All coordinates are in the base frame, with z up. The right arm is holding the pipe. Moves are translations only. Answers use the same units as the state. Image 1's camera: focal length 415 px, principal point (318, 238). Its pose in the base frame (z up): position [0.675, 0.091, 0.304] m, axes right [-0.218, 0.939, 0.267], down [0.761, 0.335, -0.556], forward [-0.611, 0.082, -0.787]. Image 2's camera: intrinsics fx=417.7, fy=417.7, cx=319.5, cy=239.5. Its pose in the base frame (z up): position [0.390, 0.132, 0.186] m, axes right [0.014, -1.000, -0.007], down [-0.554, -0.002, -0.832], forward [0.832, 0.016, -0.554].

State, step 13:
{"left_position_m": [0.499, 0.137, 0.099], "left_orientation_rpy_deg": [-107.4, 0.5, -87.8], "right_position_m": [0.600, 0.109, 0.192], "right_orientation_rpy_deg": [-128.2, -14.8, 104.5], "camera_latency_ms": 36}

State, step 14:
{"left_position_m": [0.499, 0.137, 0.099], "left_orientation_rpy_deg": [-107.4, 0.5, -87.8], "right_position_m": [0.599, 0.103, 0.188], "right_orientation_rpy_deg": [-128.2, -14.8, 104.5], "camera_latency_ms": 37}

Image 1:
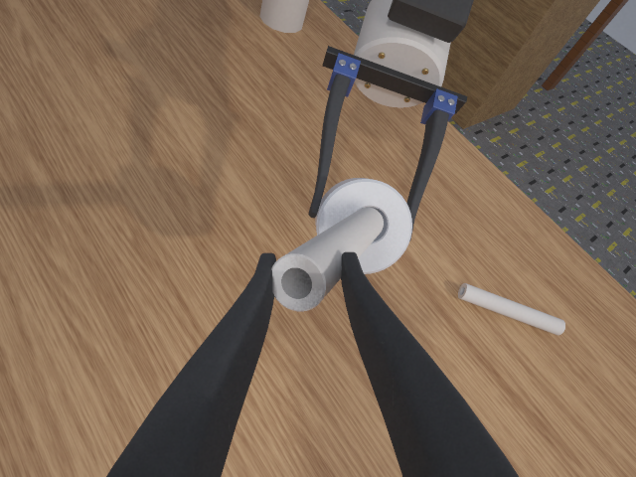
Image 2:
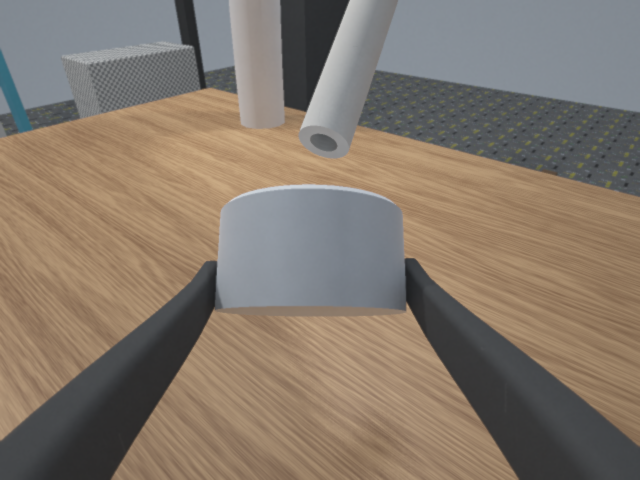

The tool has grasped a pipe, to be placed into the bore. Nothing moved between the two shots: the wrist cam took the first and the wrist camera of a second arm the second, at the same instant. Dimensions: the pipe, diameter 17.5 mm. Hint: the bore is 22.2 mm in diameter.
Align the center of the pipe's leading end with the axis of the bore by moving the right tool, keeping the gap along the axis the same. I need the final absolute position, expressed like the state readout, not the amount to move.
[0.601, 0.109, 0.186]
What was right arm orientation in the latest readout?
[-128.2, -14.8, 104.5]
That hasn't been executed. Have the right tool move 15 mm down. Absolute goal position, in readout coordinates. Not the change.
[0.599, 0.103, 0.173]
